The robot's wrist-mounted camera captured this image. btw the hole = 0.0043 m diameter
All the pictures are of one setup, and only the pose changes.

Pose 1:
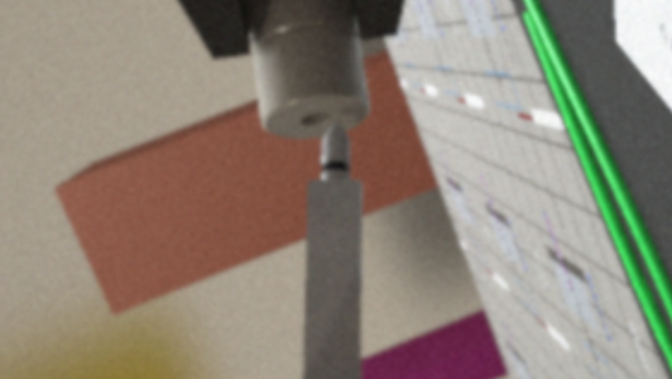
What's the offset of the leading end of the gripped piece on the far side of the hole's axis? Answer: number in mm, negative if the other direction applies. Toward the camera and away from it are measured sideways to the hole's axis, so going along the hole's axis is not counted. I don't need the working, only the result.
-3
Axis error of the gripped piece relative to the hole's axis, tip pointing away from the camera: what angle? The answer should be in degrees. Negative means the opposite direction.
3.3
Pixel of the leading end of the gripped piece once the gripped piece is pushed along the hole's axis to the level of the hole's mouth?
(334, 108)

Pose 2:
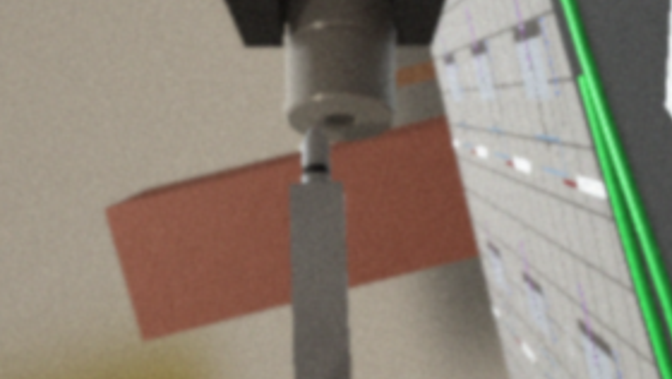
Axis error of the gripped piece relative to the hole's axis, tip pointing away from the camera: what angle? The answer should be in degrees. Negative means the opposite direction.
0.9
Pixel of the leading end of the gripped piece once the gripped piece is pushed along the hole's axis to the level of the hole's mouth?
(315, 120)

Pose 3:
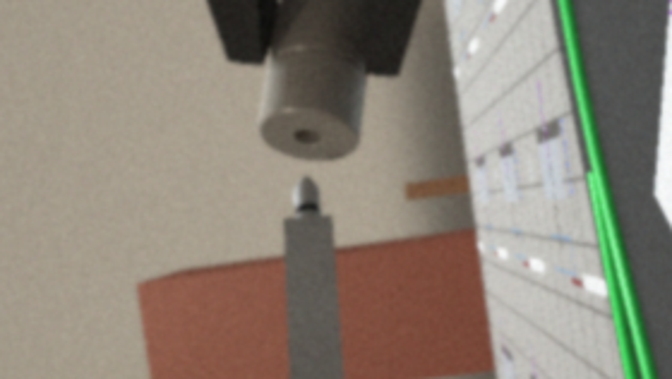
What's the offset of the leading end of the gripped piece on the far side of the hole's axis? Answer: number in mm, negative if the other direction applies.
4
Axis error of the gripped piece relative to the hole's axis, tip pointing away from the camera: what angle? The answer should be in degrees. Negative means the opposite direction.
11.6
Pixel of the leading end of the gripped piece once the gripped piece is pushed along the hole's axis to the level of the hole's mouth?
(310, 150)

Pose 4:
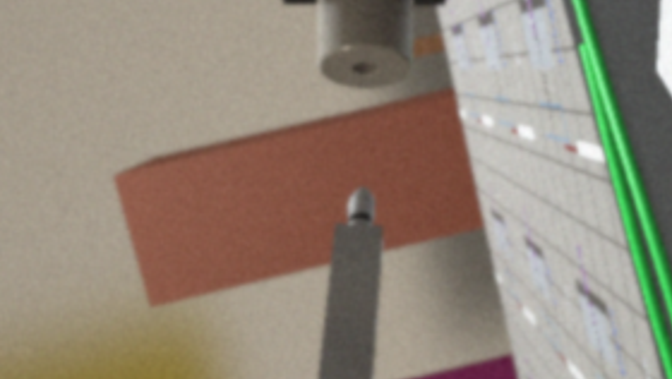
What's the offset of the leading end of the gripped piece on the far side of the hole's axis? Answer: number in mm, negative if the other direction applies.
-1
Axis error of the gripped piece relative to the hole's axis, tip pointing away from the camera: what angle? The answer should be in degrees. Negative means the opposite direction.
20.9
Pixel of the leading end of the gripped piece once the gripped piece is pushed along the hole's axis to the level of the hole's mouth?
(364, 65)

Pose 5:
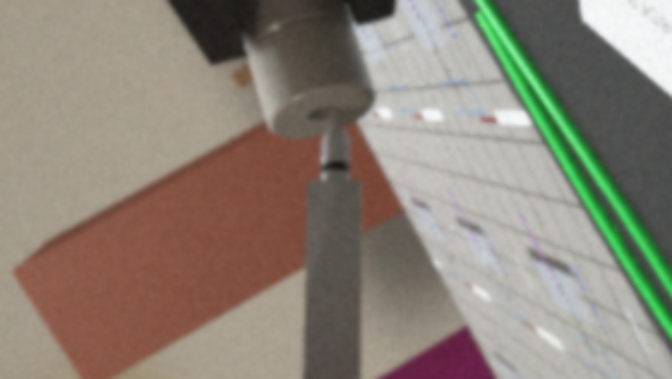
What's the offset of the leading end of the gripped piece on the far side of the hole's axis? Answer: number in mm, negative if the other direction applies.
1
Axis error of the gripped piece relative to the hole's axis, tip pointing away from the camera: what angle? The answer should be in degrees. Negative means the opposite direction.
2.6
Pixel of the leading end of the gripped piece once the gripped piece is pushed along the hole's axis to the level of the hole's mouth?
(332, 113)

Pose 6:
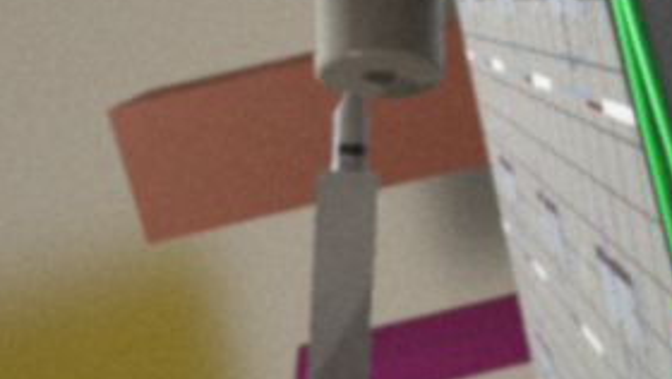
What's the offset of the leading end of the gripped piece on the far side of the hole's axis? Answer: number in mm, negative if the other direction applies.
-3
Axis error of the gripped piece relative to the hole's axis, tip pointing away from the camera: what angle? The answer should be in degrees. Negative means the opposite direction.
-16.9
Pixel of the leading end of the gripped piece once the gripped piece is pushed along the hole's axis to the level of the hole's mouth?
(353, 69)

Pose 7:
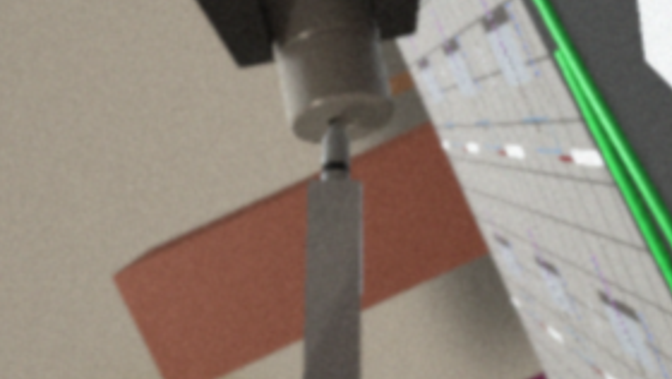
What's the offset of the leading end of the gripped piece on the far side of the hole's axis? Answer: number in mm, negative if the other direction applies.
-5
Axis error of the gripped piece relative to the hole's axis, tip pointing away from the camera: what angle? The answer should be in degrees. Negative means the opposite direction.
-1.2
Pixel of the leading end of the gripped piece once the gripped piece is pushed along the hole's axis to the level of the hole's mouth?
(333, 105)

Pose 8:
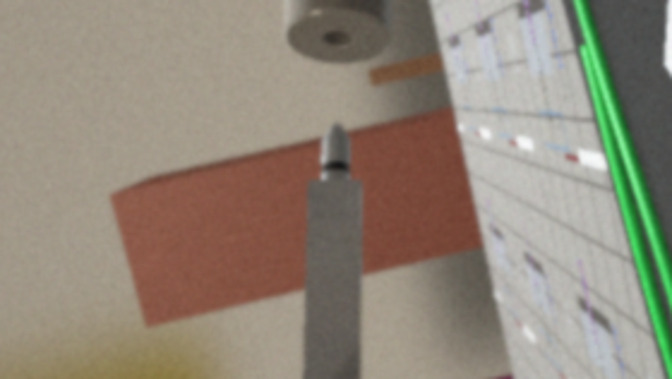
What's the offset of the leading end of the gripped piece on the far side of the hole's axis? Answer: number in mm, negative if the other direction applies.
0
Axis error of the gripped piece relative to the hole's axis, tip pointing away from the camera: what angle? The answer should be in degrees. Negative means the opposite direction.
0.0
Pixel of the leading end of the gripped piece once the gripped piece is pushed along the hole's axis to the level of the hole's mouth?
(338, 39)
